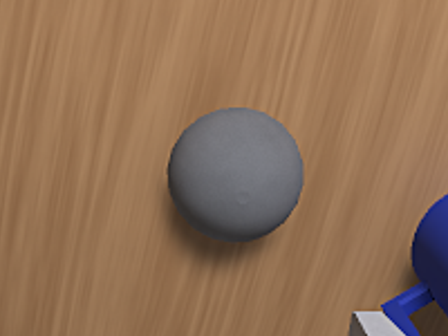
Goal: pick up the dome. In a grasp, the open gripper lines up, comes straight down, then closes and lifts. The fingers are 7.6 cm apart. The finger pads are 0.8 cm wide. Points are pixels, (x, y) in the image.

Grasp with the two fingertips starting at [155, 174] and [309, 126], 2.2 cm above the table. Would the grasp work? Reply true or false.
false
